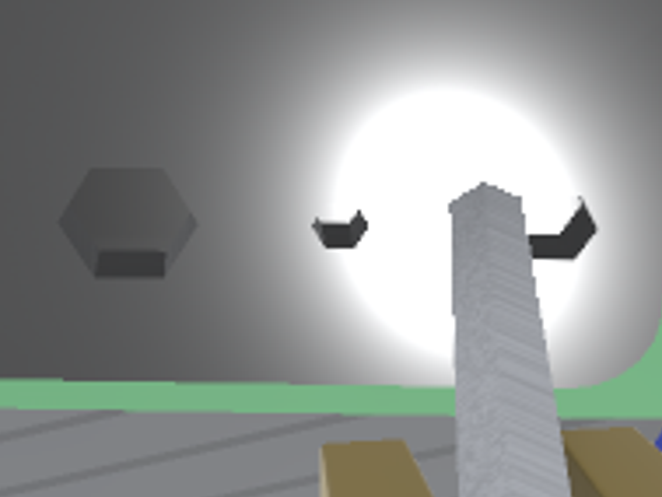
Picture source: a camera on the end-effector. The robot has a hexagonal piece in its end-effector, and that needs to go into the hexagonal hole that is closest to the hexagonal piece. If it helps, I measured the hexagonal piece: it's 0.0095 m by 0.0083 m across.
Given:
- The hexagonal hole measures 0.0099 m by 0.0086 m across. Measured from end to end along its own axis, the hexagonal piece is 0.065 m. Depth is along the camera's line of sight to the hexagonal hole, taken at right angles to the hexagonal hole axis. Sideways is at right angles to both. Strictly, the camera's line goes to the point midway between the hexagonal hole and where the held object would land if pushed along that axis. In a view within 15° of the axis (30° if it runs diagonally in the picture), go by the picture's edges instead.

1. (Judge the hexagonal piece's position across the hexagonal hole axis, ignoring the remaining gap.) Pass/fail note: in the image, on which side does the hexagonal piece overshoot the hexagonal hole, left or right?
Left
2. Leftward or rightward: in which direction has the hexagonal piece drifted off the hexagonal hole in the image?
Leftward
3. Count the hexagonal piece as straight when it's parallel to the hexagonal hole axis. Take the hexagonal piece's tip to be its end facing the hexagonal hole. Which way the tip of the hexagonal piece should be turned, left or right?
It should be turned to the left.
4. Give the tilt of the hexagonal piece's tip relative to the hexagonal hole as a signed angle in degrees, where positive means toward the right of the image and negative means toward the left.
+7.9°
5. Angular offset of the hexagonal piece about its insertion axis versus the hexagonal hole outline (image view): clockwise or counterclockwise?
clockwise
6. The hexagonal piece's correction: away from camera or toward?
Away from the camera.
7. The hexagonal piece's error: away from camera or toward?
Toward the camera.
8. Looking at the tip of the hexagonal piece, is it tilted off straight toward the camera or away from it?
Away
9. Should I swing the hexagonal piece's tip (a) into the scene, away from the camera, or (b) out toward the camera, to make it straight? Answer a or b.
b
